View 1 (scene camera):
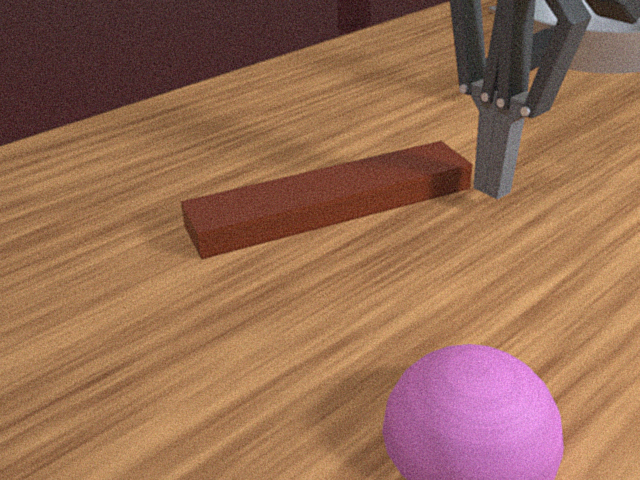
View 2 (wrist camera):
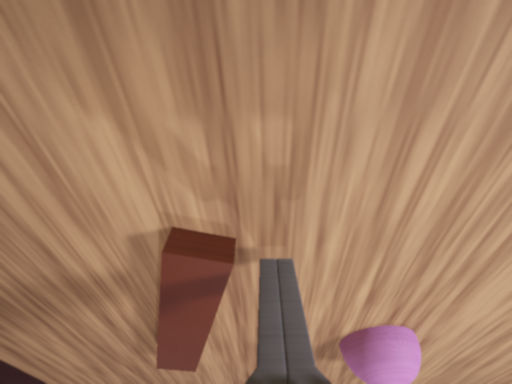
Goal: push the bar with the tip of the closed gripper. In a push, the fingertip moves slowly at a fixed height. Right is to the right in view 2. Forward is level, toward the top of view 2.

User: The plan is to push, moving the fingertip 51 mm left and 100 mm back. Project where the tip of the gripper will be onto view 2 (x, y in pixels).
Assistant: (206, 341)

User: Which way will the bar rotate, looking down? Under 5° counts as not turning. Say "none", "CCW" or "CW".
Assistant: none
